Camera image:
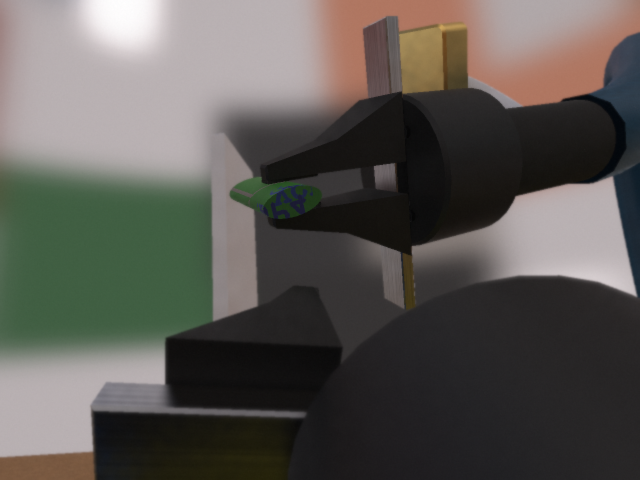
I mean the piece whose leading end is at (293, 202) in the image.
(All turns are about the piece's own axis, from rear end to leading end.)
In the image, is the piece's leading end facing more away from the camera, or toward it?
toward

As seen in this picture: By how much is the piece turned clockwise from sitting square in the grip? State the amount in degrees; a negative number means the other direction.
-6
